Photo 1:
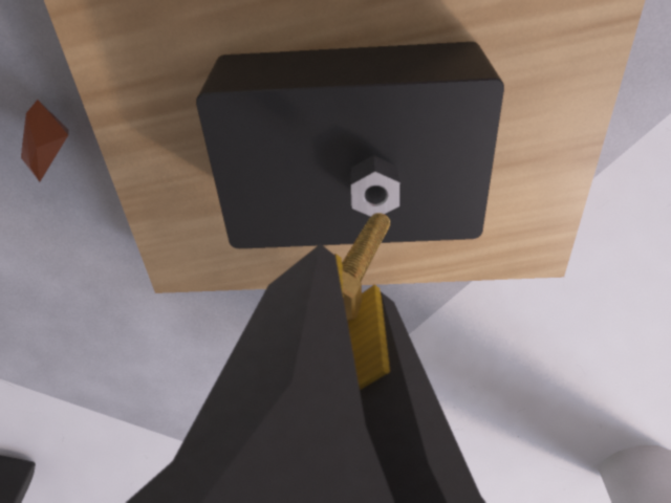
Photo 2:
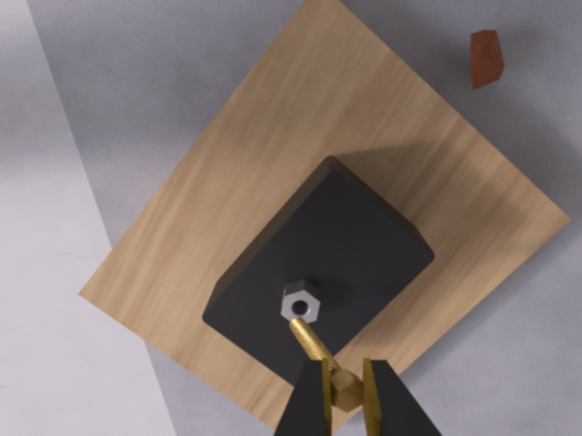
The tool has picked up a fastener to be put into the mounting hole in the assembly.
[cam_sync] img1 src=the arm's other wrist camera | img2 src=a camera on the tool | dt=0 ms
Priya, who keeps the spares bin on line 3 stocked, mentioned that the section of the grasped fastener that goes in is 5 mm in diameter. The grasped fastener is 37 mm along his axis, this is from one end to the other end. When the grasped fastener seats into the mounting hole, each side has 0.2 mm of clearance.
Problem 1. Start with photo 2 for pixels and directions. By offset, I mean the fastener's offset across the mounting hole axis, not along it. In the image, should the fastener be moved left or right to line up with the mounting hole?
Right
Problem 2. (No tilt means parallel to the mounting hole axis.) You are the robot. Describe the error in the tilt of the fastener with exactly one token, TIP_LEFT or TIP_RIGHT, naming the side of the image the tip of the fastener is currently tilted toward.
TIP_LEFT
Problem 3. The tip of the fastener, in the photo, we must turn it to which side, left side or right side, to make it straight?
right
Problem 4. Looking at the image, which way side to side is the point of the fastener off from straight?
Left
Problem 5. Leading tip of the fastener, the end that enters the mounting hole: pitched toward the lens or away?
Away
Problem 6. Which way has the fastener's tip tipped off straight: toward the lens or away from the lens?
Away from the lens, by 4°.
